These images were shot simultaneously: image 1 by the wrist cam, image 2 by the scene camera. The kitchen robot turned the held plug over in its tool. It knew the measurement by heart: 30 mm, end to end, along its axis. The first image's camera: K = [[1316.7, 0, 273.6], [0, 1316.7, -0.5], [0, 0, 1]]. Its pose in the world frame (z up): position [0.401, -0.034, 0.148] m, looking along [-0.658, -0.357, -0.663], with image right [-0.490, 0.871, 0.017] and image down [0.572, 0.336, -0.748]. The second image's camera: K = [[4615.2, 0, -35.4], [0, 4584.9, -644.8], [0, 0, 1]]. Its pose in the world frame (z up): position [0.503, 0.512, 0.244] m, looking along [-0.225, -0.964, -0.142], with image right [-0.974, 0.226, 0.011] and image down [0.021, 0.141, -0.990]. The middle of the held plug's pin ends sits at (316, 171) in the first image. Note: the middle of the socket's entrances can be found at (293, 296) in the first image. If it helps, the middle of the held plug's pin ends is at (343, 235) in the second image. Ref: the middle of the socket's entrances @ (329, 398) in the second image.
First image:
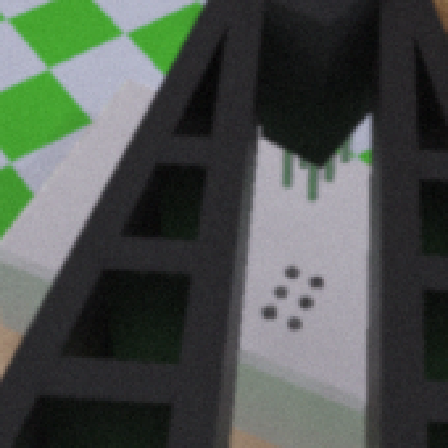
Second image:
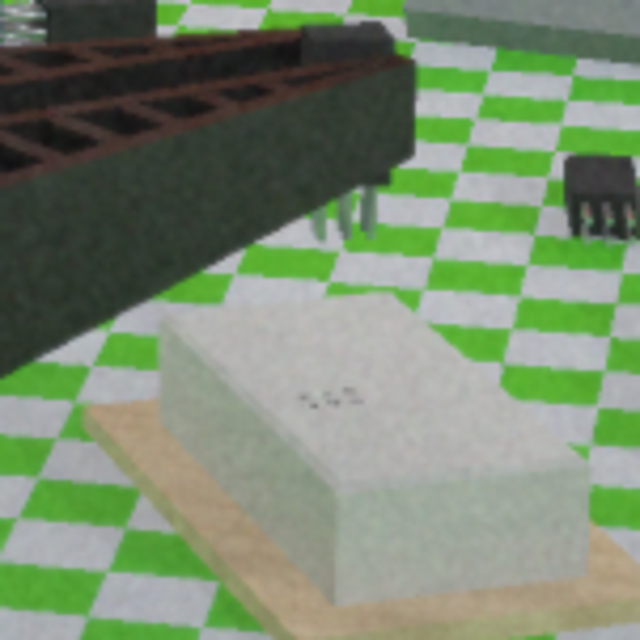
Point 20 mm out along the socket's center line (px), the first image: (298, 196)
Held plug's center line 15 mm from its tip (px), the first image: (321, 80)
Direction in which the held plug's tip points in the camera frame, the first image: [-0.02, 0.75, 0.66]
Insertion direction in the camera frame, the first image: [-0.02, 0.75, 0.66]
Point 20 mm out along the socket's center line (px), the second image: (332, 262)
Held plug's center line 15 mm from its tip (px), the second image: (346, 131)
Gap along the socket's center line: 0.0245 m
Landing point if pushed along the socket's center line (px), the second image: (339, 402)
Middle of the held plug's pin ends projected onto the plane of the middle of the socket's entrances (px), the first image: (309, 297)
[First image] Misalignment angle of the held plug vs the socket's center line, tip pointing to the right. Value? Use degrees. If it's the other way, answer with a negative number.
0
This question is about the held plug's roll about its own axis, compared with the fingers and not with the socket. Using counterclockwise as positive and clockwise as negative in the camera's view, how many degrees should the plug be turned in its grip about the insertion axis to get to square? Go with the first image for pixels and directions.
+31°
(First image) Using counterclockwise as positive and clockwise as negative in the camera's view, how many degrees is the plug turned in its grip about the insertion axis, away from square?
-31°
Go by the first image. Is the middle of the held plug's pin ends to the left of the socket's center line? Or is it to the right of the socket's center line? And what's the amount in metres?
0.0020 m right
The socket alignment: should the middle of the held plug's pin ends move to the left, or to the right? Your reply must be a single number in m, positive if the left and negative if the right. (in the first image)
0.0020
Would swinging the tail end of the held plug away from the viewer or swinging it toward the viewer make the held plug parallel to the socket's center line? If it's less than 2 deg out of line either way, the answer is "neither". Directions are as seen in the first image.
neither
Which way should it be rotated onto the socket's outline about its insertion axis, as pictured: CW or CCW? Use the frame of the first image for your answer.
CCW
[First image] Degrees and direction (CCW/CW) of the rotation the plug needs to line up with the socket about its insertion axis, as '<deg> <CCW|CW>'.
10 CCW
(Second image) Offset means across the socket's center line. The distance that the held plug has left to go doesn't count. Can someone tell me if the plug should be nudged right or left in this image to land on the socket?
It should be nudged left.
